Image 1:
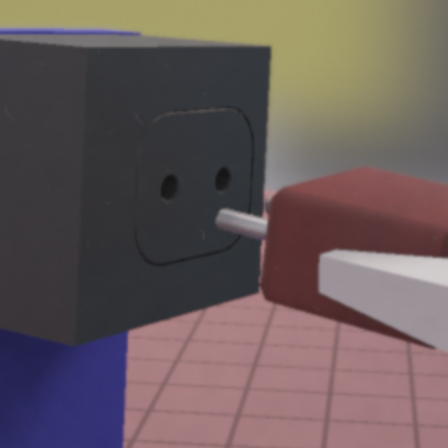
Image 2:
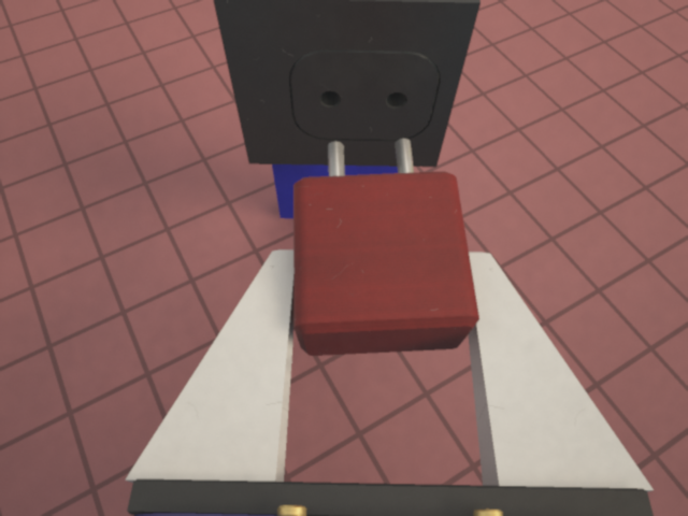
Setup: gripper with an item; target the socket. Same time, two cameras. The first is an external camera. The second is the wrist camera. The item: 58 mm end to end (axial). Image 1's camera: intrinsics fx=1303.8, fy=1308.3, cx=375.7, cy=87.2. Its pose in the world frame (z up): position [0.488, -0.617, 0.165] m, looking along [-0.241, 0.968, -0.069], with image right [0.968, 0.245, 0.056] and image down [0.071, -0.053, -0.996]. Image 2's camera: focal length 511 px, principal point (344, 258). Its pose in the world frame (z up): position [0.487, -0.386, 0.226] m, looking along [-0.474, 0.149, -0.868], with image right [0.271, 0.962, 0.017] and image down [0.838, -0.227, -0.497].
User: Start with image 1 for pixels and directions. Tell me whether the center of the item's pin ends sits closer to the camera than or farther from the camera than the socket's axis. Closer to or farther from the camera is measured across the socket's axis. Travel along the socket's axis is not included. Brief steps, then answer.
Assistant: Image 1: tip at (245, 211), socket at (197, 184)
Image 2: tip at (368, 143), socket at (363, 100)
Let g be the gap along the axis, d the offset away from image 1's camera, and s the offset downward in image 1
s ≈ 4.3 mm
In image 1 it looks 11.2 mm out along the axis: 0.8 g + 0.61 d - 0.01 s = 11.2
In image 2 it looks 1.3 mm across the axis (right is positive): 0.97 d - 0.26 s = 1.3
Solving: g = 12.2 mm, d = 2.5 mm
Answer: Farther
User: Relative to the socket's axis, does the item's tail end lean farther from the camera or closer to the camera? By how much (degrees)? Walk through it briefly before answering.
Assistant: If it were straight, the item would be seen about 55° from end-on
It's seen about 59° from end-on
Its tail end leans 59 - 55 = 4° farther from the camera, so its tip points closer to the camera
Answer: Farther, 4°
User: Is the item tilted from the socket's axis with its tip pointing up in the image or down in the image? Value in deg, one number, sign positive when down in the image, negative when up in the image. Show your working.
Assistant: Tip at (245, 211)
30 mm back along its center line: (365, 242)
If it were straight, that would be at (363, 230)
The difference has a component of 11.3 px down in the image
At about 4.87 px/mm, that's 11.3 / 4.87 = 2.3 mm
Its tail end leans asin(2.3 / 30) = 4° that way, so its tip points up in the image
Answer: -4
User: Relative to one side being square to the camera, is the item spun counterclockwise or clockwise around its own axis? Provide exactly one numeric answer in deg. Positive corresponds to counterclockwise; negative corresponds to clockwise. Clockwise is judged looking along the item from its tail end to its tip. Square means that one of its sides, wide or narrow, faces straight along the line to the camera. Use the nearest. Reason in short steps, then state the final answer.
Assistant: Across its tip, its midline runs from (244, 220) to (246, 202)
Square to the camera, that would run from (242, 220) to (247, 202)
So it's rolled about 16° counterclockwise
Answer: 16
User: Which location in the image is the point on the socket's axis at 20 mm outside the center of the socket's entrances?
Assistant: (271, 195)
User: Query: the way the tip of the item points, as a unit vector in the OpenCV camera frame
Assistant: [-0.88, -0.17, 0.44]
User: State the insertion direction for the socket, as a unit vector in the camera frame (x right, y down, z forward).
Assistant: [-0.86, -0.08, 0.50]
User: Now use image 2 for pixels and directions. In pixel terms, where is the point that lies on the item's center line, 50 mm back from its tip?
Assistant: (382, 311)
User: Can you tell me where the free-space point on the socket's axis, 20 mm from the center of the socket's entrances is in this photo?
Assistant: (364, 153)
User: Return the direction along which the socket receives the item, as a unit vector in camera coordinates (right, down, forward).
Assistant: [0.01, -0.87, 0.50]
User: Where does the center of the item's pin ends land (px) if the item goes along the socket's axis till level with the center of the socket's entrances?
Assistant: (368, 112)
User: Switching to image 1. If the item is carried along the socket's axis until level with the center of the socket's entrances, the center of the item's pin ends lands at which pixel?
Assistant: (201, 204)
